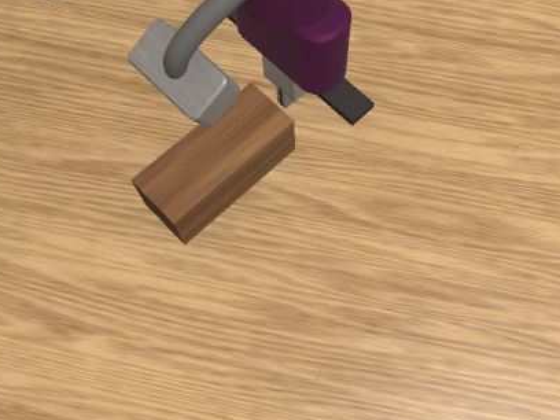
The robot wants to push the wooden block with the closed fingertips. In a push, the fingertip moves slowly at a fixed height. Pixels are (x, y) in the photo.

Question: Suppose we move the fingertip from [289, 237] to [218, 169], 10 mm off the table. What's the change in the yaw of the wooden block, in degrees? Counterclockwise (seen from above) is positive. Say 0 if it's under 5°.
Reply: 0
